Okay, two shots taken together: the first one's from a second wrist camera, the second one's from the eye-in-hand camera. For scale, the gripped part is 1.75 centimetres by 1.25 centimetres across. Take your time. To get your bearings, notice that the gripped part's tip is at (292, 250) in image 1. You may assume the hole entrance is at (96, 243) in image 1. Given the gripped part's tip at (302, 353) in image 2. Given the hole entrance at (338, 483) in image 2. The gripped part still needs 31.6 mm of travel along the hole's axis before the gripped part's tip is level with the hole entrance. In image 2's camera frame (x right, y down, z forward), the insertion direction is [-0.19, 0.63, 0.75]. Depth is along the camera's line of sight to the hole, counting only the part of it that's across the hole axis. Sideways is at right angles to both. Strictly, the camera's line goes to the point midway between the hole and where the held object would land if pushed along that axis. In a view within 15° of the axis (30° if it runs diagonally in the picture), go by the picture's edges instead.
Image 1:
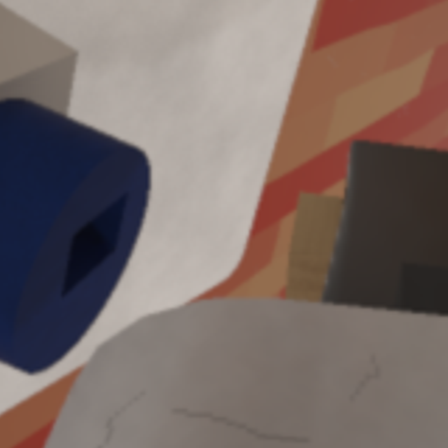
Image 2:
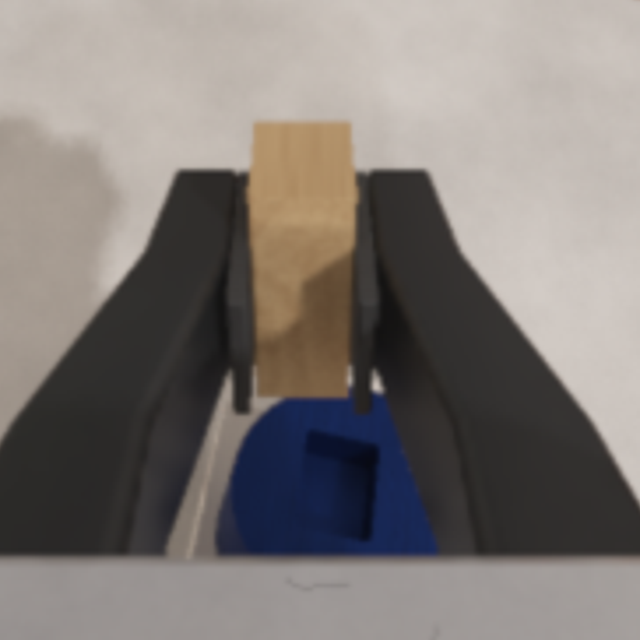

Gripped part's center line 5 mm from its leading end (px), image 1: (322, 254)
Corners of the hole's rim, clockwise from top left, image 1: (72, 234), (129, 190), (115, 250), (60, 299)
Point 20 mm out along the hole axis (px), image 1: (204, 289)
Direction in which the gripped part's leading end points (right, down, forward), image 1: [-0.99, -0.11, -0.08]
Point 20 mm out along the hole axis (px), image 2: (367, 425)
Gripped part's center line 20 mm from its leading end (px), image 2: (302, 241)
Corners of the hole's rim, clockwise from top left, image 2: (307, 428), (380, 444), (371, 543), (292, 525)
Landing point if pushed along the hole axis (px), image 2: (266, 455)
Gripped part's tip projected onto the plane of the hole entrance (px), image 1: (115, 174)

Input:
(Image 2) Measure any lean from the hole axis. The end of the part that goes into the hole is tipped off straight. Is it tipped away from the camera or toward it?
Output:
toward

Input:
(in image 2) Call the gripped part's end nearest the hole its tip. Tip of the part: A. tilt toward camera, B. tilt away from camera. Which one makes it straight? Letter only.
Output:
B

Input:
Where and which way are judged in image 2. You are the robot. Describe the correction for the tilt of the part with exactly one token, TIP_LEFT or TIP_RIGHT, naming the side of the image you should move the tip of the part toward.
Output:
TIP_LEFT

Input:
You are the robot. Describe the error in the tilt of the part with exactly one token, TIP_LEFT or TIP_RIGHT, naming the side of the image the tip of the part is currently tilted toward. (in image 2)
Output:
TIP_RIGHT

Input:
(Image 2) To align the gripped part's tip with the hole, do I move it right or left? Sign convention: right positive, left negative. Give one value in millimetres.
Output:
13.0

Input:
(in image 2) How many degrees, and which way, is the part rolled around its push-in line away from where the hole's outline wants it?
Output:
7° counterclockwise.
